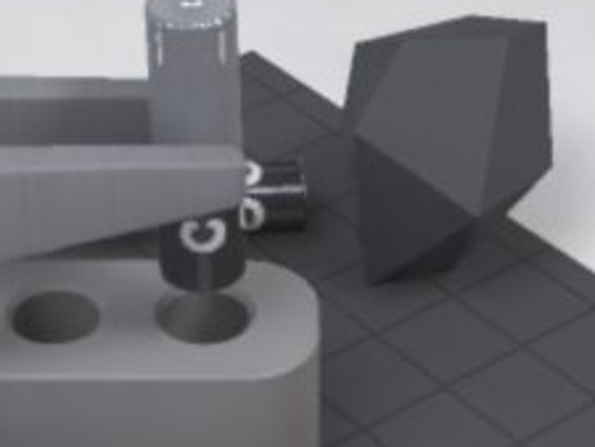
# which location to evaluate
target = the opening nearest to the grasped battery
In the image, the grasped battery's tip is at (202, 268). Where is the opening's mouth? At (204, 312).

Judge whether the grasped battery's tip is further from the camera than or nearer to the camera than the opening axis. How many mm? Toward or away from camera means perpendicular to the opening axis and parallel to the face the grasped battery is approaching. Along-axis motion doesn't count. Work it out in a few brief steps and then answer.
Bottom at (202, 268), opening at (204, 312)
Gap along the axis ≈ 10.0 mm
Pushed straight in, it lands at (203, 317)
Its miss has a component of 4.9 px nearer to the camera
Scale that way ≈ 3.68 px/mm
Offset = 4.9 / 3.68 = 1.3 mm
So: nearer, 1.3 mm
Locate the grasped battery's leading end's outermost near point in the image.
(203, 294)
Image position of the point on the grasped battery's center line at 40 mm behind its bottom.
(193, 59)
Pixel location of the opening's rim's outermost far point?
(204, 285)
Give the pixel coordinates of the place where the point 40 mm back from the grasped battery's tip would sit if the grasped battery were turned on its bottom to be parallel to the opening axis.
(198, 58)
